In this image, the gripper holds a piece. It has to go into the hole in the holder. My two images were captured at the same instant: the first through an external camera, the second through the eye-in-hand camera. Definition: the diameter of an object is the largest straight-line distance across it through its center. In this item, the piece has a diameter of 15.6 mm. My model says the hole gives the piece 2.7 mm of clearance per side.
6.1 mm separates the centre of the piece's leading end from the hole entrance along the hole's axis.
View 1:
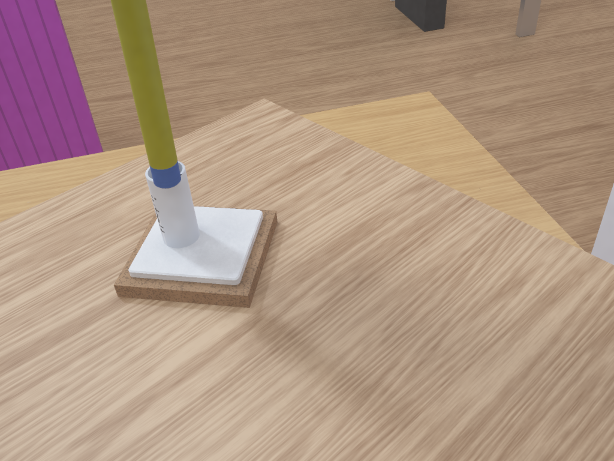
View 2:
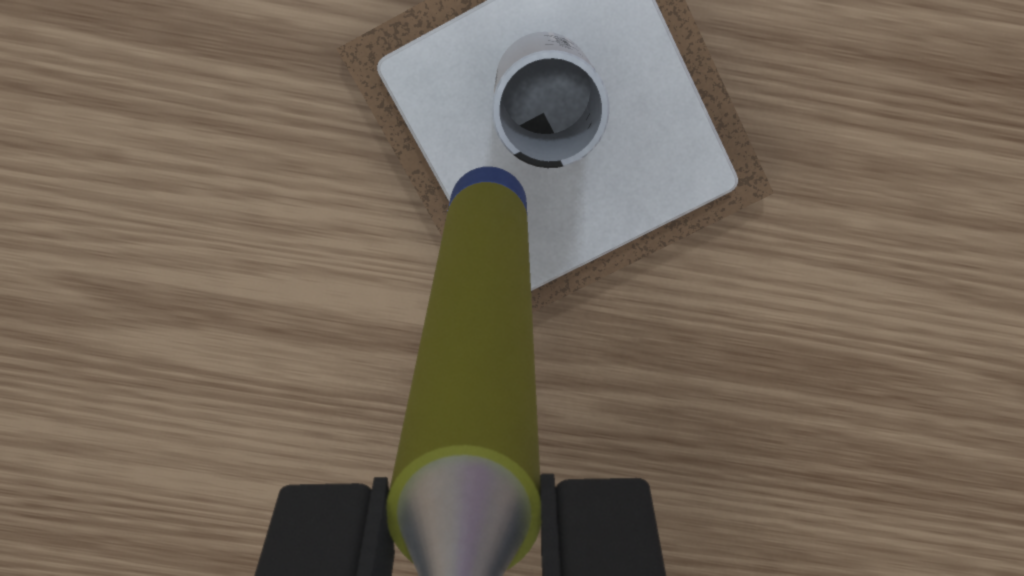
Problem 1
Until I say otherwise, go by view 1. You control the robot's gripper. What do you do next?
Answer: Shift the piece 22 mm further from the camera. Then push it straight in.
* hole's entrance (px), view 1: (165, 170)
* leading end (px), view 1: (167, 181)
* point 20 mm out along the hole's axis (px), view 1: (158, 141)
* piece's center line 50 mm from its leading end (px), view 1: (150, 103)
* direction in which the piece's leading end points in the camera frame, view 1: [0.03, 0.76, 0.65]
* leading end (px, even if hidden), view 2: (488, 202)
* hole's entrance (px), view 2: (550, 110)
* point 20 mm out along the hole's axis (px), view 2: (554, 125)
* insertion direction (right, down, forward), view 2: [0.00, -0.30, 0.95]
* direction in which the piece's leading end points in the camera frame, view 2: [0.00, -0.34, 0.94]
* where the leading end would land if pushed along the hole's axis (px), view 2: (489, 196)
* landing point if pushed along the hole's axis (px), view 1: (169, 190)
